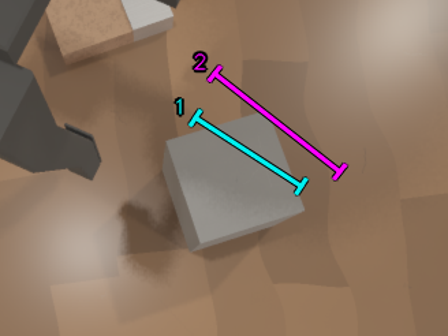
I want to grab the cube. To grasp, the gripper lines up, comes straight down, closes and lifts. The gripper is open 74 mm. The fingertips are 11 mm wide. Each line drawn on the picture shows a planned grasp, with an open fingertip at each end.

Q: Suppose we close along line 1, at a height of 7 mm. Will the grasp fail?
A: Yes.
